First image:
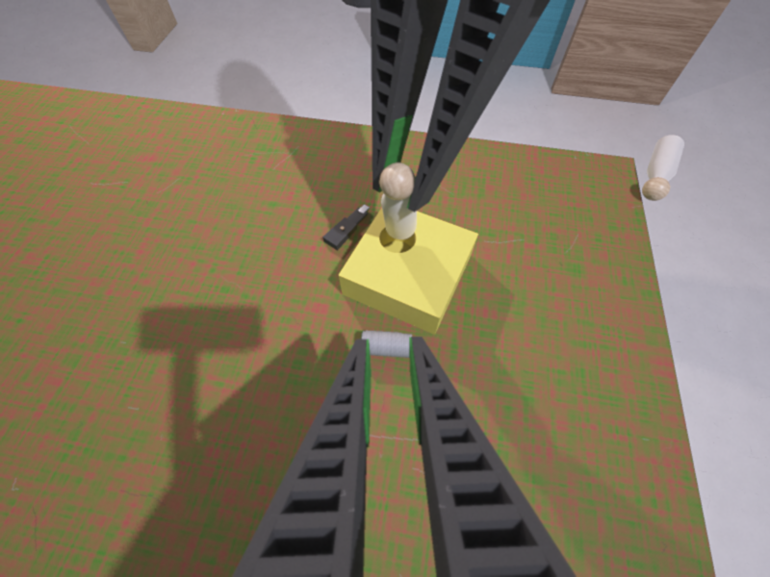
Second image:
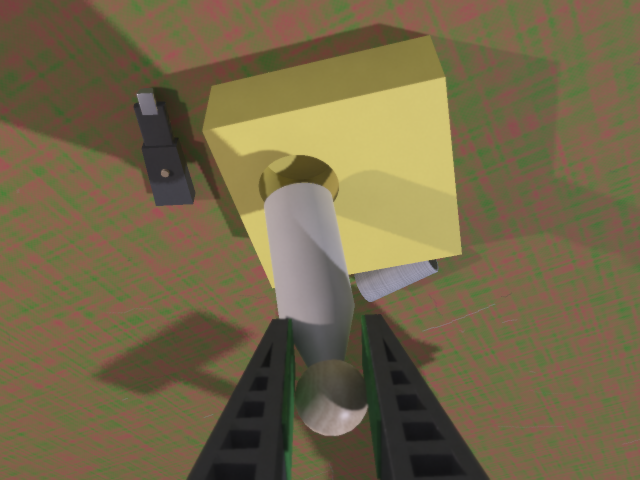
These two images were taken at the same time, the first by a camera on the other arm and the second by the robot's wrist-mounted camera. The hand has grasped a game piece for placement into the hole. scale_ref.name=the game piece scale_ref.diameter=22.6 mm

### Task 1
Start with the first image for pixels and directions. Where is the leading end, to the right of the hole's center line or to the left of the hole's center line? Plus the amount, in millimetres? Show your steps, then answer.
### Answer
Leading end at (400, 224), hole at (397, 237)
Gap along the axis ≈ 11.8 mm
Pushed straight in, it lands at (400, 234)
Its miss has a component of 2.4 px right
Scale that way ≈ 1.33 px/mm
Offset = 2.4 / 1.33 = 1.8 mm
Final answer: 1.8 mm right
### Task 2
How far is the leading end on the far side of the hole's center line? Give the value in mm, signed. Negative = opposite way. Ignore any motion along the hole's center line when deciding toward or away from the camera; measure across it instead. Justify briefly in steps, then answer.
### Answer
The first image: leading end at (400, 224), hole at (397, 237)
The second image: leading end at (298, 202), hole at (298, 187)
Let g be the gap along the axis, d the offset away from the first image's camera, and s the offset to the right in the first image
s ≈ 1.8 mm
In the first image it looks 9.4 mm out along the axis: 0.61 g + 0.8 d = 9.4
In the second image it looks 4.7 mm out along the axis: 0.63 g - 0.62 d - 0.47 s = 4.7
Solving: g = 11.6 mm, d = 2.9 mm
Final answer: 2.9
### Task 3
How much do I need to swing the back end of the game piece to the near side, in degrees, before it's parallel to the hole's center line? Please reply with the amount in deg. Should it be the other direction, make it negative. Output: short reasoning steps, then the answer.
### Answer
If it were straight, the game piece would be seen about 39° from end-on
It's seen about 22° from end-on
Its back end leans 39 - 22 = 17° to the near side, so its leading end points to the far side
Final answer: -17
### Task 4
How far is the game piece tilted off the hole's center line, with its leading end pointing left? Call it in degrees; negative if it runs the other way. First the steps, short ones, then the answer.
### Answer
Leading end at (400, 224)
50 mm back along its center line: (398, 193)
If it were straight, that would be at (403, 172)
The difference has a component of 4.1 px left
At about 1.65 px/mm, that's 4.1 / 1.65 = 2.5 mm
Its back end leans asin(2.5 / 50) = 3° that way, so its leading end points right
Final answer: -3
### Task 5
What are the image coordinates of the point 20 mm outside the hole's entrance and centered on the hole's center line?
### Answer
(398, 220)
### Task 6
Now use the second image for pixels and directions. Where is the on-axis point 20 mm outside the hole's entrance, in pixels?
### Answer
(299, 226)
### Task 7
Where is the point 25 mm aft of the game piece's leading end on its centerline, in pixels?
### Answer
(309, 269)
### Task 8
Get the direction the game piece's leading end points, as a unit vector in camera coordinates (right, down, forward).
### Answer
[-0.16, -0.86, 0.49]
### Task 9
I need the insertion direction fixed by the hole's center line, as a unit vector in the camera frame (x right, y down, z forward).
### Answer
[-0.03, -0.70, 0.72]
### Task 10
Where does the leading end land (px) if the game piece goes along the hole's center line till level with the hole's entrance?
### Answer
(298, 180)
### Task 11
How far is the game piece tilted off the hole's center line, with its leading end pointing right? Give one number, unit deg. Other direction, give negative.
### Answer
-8
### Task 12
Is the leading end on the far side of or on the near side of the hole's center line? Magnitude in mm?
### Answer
3.4 mm to the near side
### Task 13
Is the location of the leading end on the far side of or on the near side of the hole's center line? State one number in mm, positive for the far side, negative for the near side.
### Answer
-3.4
